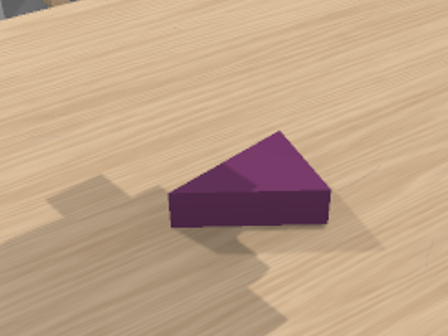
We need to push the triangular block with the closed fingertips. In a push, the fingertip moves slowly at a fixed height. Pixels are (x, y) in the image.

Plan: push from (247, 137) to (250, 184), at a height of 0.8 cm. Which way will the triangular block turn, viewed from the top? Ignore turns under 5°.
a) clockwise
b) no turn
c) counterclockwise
b
